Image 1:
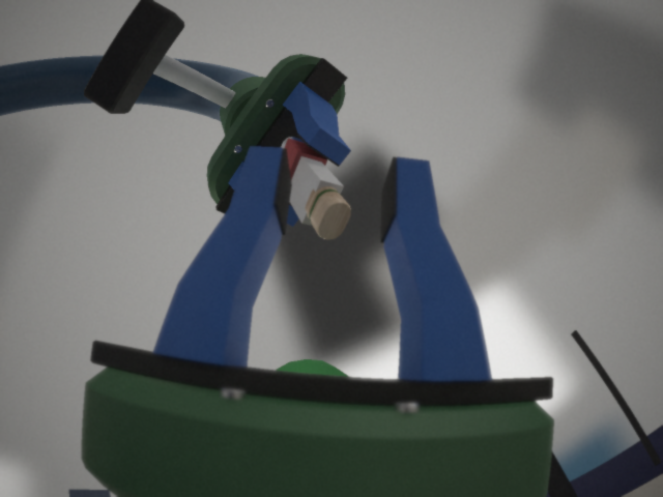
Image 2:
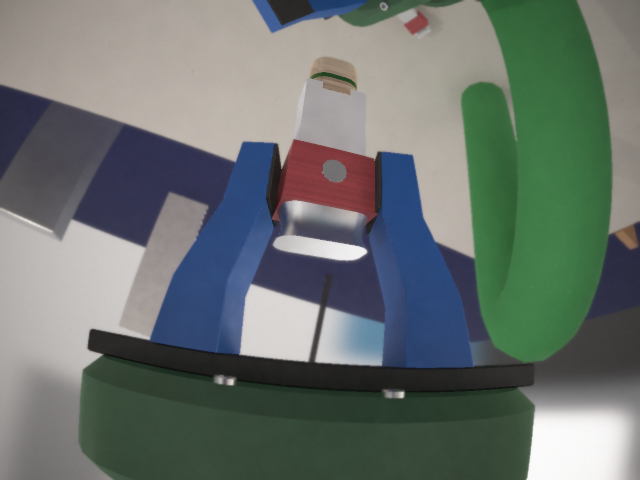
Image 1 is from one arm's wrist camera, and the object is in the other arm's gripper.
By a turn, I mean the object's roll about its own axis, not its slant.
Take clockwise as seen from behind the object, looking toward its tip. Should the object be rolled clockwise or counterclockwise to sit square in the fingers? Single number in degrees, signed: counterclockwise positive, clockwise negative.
+15
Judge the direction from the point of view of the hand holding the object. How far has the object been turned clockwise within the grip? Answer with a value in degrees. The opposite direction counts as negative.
+15
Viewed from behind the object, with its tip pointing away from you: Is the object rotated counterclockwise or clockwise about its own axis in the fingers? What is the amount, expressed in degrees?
Clockwise, 15°
